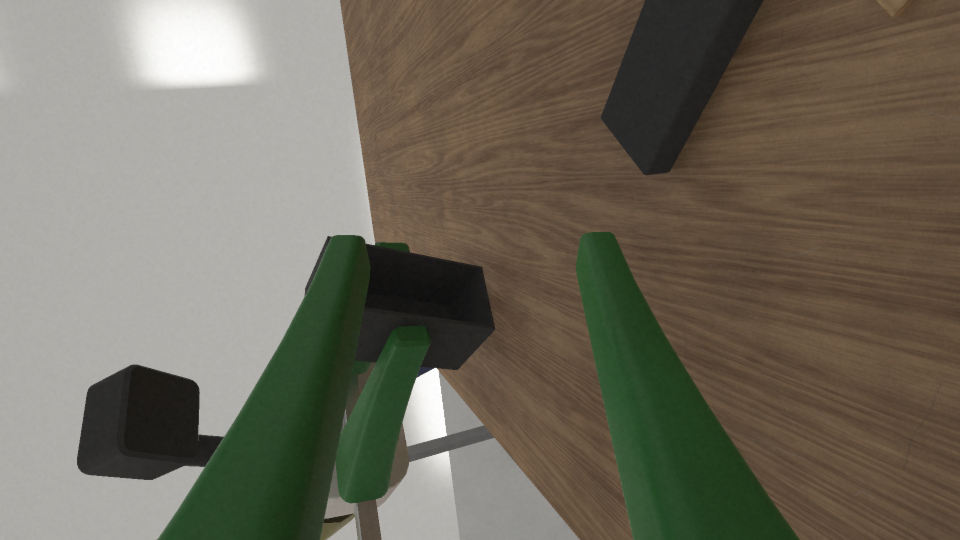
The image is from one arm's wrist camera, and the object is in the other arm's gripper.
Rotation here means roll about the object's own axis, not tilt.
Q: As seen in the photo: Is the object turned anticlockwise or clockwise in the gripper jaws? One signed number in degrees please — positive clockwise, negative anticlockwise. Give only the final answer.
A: +6
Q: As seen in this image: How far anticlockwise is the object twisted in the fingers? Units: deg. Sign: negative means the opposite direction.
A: -6
